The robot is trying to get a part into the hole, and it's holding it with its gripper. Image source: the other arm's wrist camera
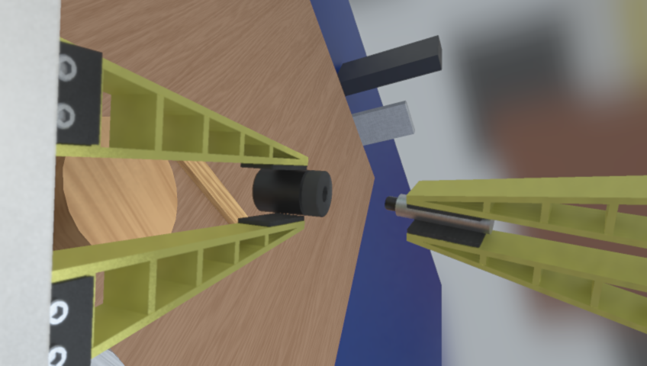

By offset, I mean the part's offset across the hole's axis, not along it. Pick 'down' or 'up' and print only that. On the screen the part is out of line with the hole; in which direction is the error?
down
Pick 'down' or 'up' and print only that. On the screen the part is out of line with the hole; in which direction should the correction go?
up
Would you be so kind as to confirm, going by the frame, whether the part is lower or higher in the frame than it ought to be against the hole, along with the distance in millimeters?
Lower, 1 mm
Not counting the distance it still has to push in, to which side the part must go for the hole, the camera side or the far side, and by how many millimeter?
To the camera side, 6 mm.
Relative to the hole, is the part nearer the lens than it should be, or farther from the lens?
Farther
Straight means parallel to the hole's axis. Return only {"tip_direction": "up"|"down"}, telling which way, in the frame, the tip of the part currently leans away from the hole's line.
{"tip_direction": "up"}
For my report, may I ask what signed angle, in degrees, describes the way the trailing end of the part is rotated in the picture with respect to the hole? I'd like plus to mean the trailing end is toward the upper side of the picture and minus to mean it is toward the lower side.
-5°
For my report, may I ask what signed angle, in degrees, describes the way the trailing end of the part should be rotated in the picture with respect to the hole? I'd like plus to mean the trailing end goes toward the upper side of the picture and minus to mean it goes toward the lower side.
+5°
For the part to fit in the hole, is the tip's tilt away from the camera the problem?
Yes
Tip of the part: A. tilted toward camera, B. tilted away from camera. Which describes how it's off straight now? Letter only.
B
